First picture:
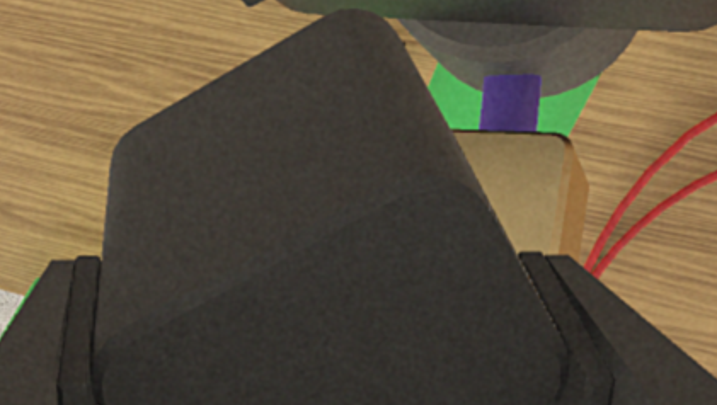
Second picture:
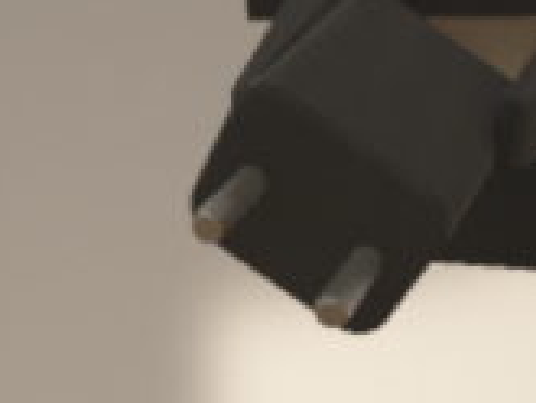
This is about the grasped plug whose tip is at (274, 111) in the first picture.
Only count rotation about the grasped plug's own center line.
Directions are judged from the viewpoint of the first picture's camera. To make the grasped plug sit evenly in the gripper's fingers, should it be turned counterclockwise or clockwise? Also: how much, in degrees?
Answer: clockwise, 31°
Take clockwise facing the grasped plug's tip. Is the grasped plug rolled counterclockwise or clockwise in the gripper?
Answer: clockwise
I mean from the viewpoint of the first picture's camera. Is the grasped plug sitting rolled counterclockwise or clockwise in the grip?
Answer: counterclockwise
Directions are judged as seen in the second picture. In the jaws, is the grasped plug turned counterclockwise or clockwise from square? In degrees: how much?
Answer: clockwise, 31°
